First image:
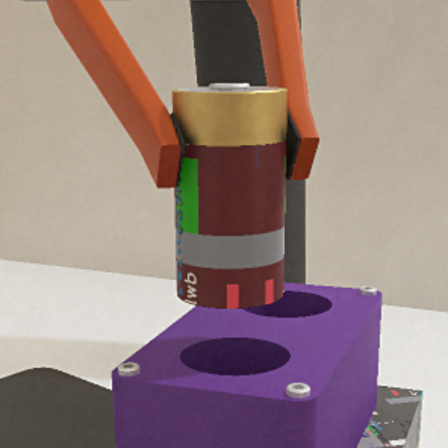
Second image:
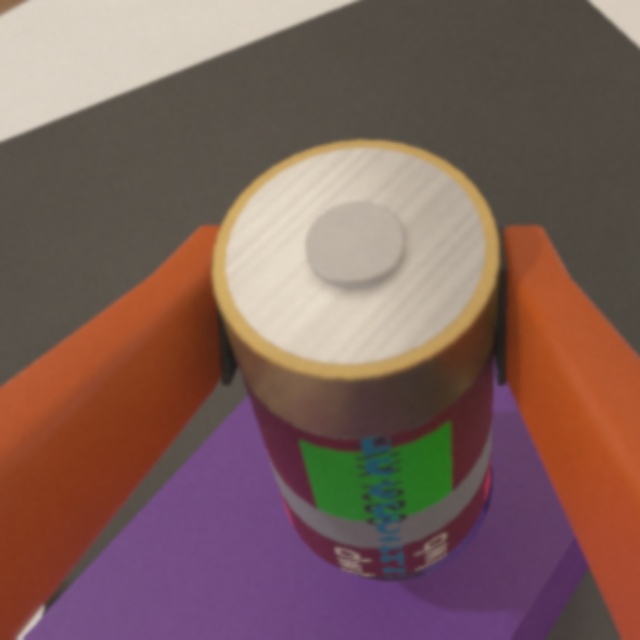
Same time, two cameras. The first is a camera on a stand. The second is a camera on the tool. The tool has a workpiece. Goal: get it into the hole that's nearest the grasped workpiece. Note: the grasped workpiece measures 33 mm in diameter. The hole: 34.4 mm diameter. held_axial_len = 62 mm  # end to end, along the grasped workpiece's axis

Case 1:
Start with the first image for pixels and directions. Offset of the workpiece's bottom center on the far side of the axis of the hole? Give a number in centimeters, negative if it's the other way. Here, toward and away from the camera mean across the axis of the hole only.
+0.6
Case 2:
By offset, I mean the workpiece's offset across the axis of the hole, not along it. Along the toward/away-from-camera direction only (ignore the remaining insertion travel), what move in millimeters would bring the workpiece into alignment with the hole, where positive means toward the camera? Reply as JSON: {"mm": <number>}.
{"mm": 6}
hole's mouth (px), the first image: x=234, y=355
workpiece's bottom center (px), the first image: x=229, y=294
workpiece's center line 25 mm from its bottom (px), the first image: x=229, y=213
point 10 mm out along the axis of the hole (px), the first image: x=234, y=324
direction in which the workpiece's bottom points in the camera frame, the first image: [0.01, 0.94, 0.33]
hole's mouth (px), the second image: x=395, y=478
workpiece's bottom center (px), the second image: x=386, y=468
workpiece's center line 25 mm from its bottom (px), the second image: x=376, y=394
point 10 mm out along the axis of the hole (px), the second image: x=392, y=453
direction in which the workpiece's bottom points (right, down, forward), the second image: [0.01, 0.69, 0.73]
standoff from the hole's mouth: 1.8 cm
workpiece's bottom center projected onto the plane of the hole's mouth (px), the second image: x=391, y=513
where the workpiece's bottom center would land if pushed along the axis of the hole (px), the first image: x=230, y=348
